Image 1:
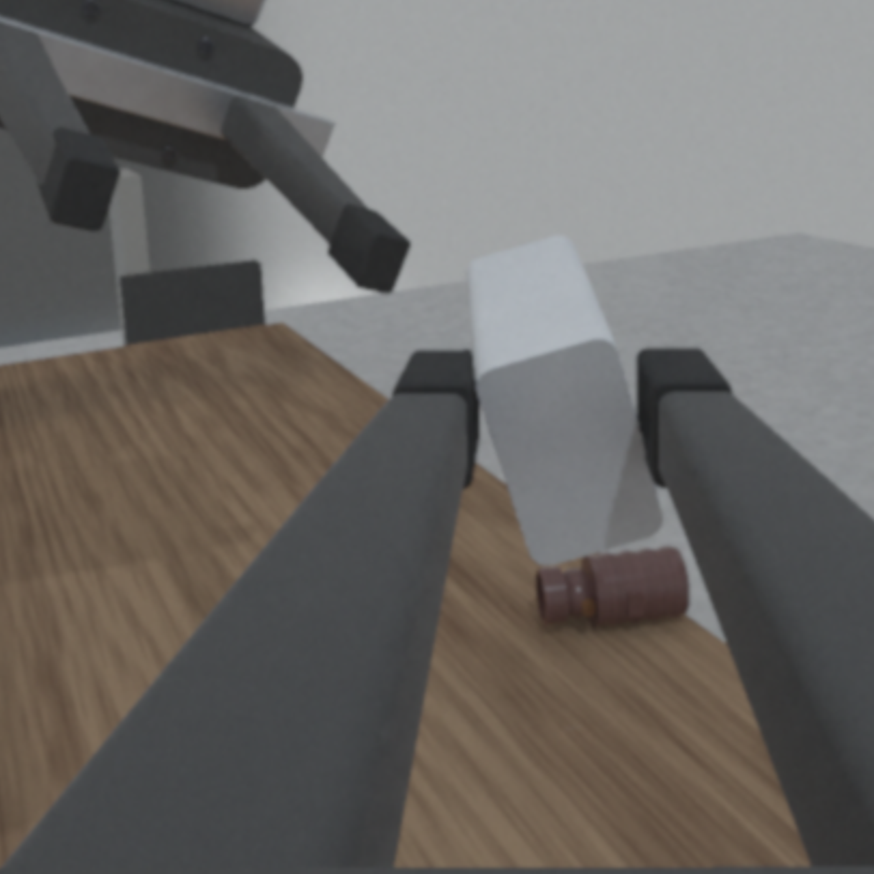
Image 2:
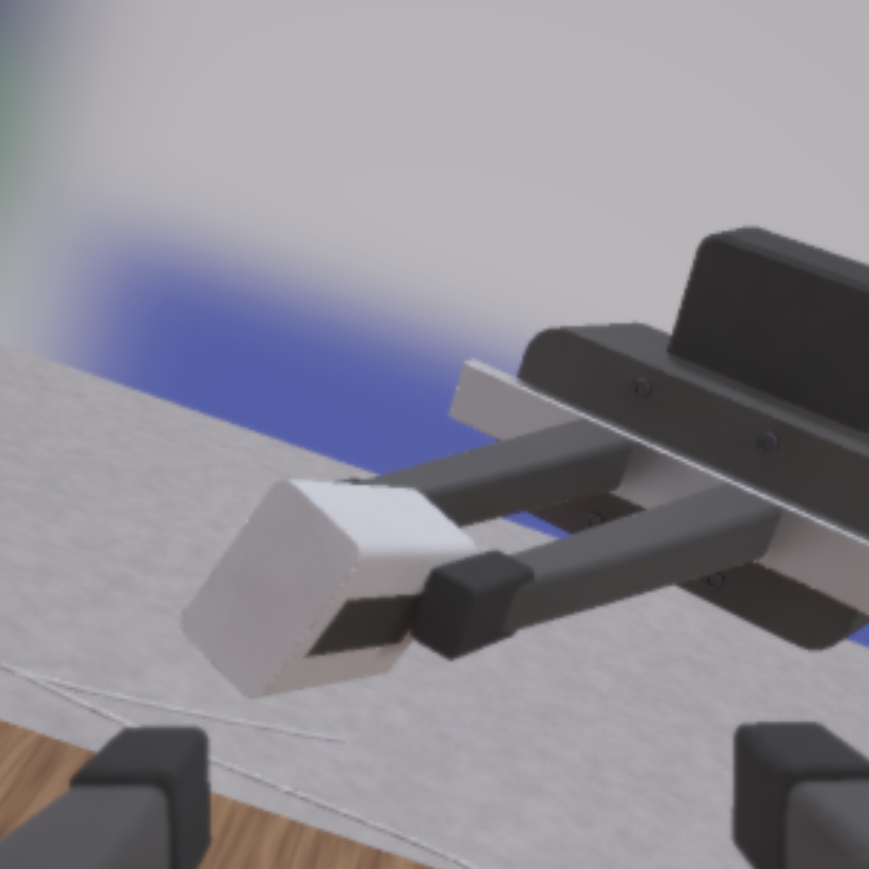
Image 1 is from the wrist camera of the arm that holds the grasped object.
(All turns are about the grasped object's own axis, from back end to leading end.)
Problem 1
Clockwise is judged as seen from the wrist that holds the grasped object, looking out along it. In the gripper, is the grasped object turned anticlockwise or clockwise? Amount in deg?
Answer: Anticlockwise, 15°

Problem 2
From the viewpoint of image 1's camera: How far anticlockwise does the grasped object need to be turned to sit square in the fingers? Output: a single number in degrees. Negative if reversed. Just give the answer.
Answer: -15

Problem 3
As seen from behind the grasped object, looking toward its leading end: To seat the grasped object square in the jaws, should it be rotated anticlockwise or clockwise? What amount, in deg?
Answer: Clockwise, 15°
